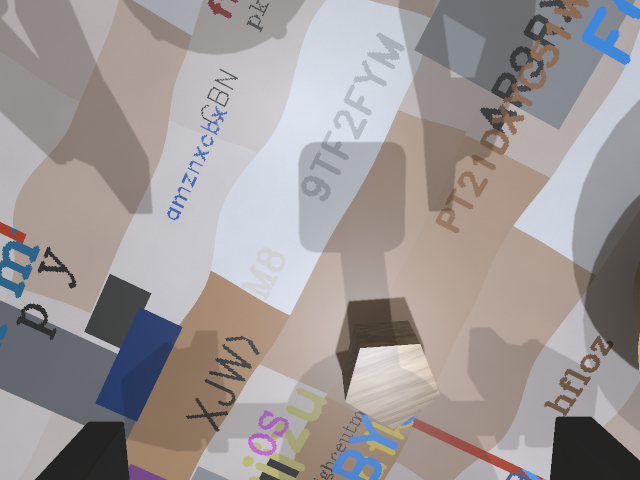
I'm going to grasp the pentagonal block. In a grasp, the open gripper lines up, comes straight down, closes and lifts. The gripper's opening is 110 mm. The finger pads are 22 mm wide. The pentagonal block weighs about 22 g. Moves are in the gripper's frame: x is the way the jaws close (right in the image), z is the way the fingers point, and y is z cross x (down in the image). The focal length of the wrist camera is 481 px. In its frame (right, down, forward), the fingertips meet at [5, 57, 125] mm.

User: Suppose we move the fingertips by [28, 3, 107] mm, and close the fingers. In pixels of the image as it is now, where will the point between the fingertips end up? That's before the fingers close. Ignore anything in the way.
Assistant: [387, 320]

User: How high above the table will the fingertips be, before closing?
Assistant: 13 mm

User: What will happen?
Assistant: It's held firmly, and lifts cleanly.

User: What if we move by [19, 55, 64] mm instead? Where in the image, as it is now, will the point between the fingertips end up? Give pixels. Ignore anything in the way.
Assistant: [378, 478]

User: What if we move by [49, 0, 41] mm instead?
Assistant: [478, 380]

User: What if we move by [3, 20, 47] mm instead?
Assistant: [341, 426]

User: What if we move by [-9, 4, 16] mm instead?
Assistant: [306, 434]

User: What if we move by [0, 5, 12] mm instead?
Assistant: [338, 446]

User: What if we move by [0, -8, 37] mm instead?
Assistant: [335, 365]

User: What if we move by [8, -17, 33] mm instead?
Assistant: [360, 343]
